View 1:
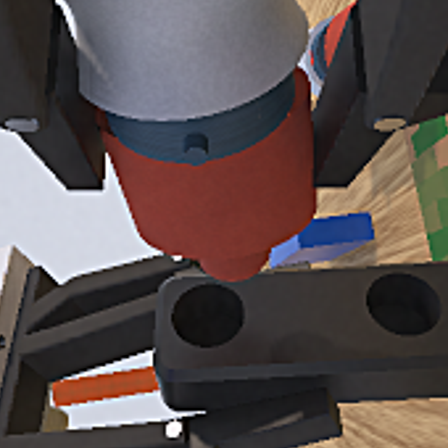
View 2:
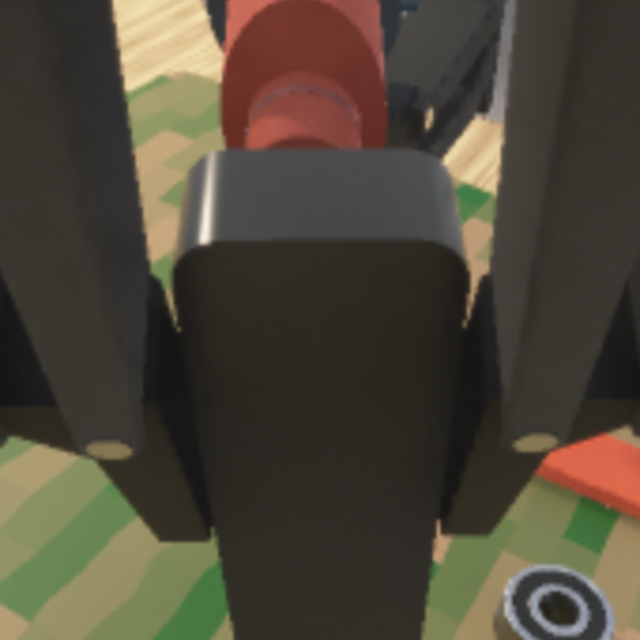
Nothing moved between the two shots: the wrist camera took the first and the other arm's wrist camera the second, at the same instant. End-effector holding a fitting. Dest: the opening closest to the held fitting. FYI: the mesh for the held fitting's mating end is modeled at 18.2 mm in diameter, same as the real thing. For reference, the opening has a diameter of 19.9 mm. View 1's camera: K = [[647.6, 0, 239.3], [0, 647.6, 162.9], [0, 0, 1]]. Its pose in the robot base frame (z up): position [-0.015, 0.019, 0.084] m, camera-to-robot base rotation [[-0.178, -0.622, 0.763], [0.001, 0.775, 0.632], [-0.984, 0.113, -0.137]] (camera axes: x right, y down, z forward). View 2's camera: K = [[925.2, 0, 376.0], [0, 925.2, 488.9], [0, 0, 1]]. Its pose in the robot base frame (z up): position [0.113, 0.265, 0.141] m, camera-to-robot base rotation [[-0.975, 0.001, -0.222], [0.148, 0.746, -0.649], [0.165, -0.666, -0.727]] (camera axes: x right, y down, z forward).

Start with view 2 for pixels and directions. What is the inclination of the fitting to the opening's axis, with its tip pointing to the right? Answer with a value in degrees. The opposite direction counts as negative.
0
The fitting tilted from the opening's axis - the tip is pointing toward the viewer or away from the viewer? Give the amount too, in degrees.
5 deg away
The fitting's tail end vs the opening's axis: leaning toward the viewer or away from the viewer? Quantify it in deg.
5 deg toward
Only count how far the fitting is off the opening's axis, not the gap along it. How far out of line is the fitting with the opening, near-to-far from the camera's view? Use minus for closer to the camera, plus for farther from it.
+8.5 mm
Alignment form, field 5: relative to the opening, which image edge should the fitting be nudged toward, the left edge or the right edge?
Right edge
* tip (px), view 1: (234, 251)
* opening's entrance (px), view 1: (208, 314)
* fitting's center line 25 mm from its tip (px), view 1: (219, 182)
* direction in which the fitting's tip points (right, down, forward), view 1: [0.12, 0.70, 0.71]
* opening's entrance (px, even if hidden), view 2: (309, 241)
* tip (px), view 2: (303, 185)
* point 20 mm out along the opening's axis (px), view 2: (309, 156)
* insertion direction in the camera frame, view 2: [0.05, 0.78, -0.62]
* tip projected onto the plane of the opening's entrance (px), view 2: (303, 293)
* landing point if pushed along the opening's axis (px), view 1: (239, 309)
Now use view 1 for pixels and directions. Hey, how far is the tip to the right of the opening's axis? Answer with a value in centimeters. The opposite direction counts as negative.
0.85
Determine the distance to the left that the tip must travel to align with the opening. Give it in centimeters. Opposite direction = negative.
0.85
